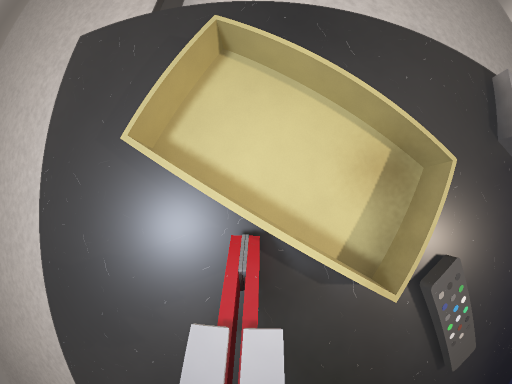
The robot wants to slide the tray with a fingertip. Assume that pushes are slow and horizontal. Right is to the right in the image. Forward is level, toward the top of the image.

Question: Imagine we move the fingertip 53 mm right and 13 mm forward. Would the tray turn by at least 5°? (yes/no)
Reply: yes
